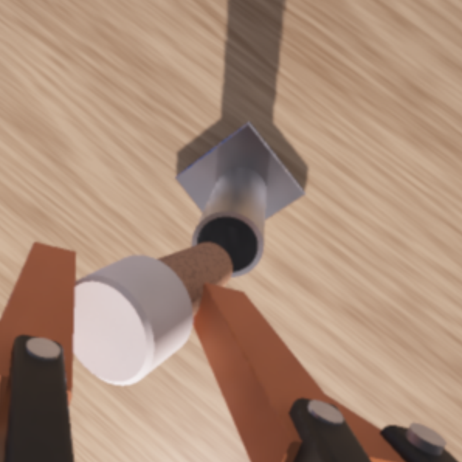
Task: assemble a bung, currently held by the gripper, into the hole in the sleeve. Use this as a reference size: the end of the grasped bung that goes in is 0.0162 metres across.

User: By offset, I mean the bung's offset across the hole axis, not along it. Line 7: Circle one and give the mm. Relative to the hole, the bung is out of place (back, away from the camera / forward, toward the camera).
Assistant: Back, away from the camera, 1.7 mm

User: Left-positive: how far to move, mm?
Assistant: -2.8 mm

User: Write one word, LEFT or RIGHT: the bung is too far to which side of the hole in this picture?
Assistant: LEFT

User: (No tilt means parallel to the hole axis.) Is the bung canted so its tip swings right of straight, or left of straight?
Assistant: Right
